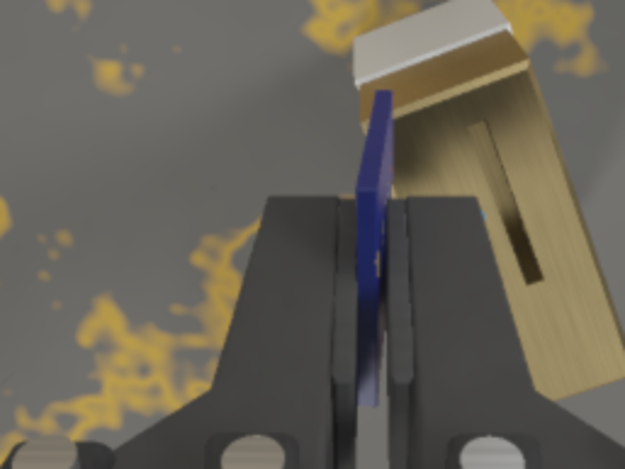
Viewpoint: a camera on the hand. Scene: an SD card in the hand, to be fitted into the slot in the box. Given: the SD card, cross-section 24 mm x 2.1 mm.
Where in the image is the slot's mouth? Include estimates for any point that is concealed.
(506, 205)

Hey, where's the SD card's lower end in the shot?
(384, 179)

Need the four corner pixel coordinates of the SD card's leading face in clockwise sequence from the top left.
(376, 89), (392, 90), (391, 263), (375, 262)

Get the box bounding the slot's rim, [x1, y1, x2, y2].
[467, 120, 544, 286]

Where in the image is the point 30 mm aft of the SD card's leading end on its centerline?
(368, 292)

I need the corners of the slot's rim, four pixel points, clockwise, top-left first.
(467, 127), (486, 120), (544, 279), (526, 286)

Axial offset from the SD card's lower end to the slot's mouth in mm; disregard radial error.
2.3 mm

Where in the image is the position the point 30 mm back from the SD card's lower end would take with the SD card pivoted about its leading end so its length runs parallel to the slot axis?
(394, 288)

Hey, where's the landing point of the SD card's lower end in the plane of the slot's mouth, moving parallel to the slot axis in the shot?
(383, 173)

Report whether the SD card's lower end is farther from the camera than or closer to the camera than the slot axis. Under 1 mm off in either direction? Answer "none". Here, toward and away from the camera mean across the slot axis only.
closer

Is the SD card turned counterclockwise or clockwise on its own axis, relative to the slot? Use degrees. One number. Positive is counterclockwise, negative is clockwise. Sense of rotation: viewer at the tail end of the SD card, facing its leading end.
-21

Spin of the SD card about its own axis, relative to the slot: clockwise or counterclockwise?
clockwise

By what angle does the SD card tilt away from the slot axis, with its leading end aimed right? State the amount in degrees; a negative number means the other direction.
5

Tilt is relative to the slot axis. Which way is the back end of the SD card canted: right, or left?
It's canted left.

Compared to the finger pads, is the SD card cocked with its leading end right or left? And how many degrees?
right, 4°
